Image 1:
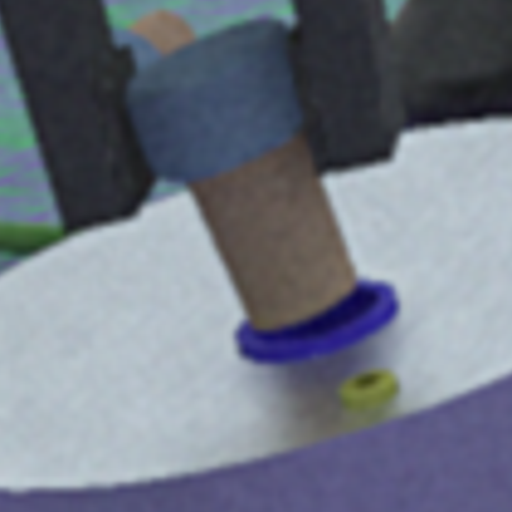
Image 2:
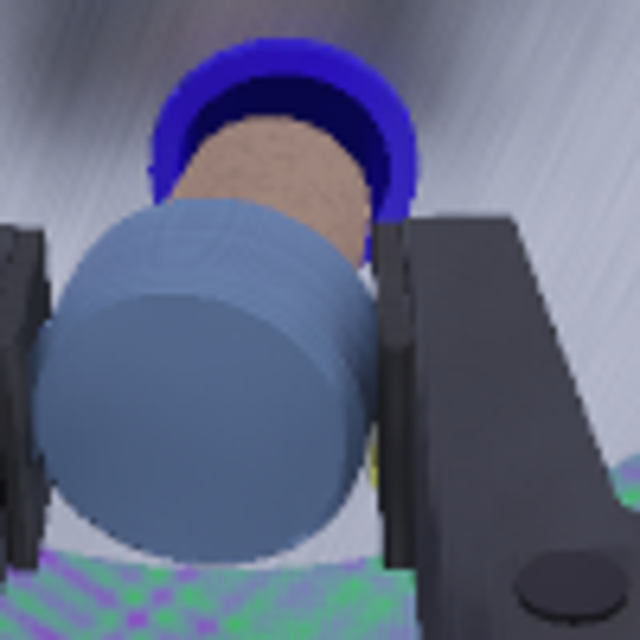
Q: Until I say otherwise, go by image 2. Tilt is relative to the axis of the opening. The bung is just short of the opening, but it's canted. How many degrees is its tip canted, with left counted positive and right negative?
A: -9°
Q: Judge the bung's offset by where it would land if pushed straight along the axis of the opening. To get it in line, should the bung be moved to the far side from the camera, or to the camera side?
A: To the camera side, 1.4 mm.
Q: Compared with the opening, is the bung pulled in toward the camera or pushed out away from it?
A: Pushed out
